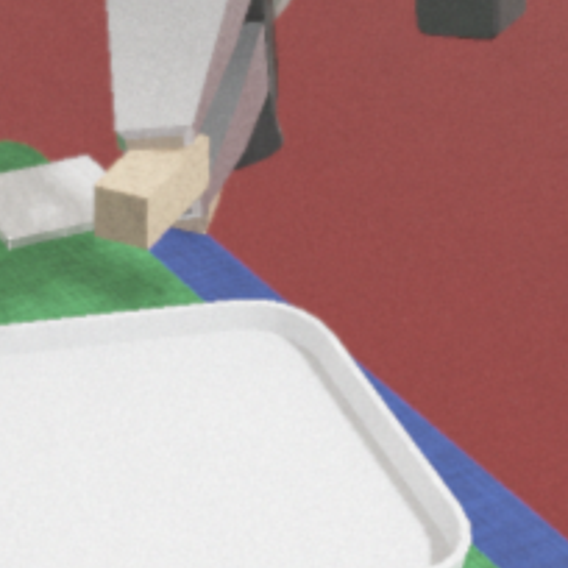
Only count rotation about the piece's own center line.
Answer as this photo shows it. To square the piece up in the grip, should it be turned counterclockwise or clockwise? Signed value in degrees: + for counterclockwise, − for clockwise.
+7
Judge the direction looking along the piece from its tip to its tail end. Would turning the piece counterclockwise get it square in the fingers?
Yes
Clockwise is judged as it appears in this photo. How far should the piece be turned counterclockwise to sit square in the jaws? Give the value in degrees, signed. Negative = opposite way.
+7
